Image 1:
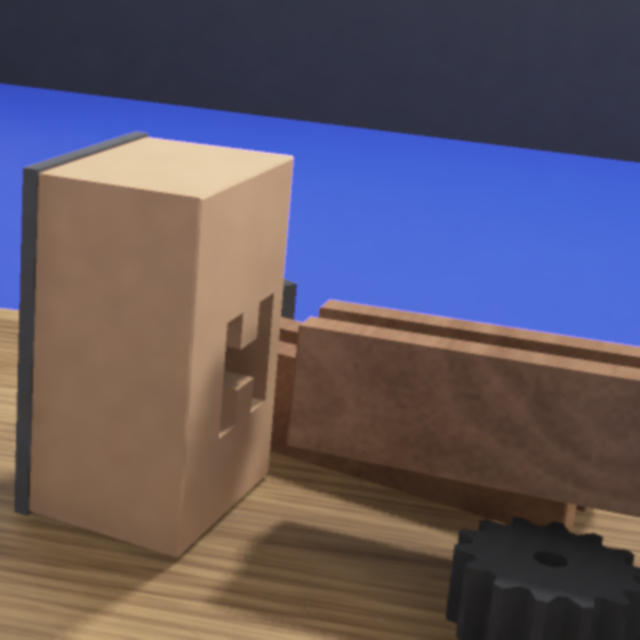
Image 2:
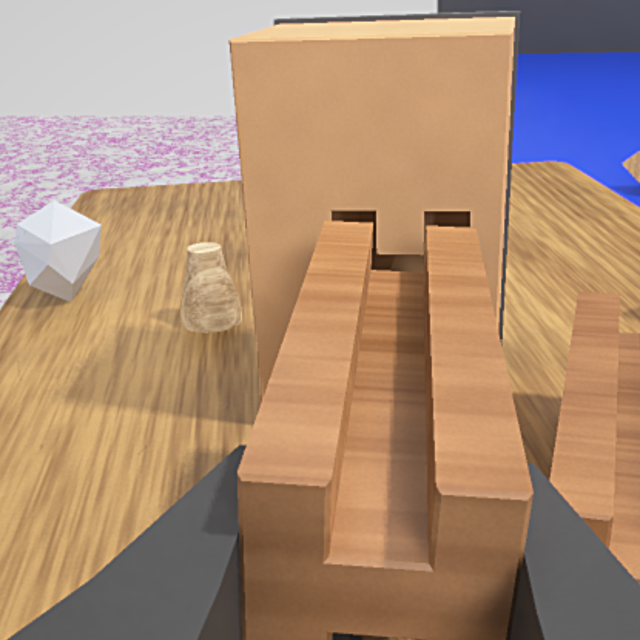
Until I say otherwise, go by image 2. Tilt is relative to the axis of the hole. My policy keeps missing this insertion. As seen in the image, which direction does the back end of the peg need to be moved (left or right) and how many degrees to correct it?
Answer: Left, 6 degrees
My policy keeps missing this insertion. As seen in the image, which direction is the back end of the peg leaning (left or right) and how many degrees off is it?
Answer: Right, 6 degrees
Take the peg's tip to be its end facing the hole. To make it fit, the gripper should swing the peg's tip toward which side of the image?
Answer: Right
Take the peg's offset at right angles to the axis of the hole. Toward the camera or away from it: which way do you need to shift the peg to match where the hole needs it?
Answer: Away
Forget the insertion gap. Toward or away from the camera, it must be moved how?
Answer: Away from the camera
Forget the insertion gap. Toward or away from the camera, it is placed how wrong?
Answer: Too much toward the camera
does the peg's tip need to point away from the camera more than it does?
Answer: no
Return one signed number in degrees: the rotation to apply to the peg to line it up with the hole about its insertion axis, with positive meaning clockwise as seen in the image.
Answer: -4
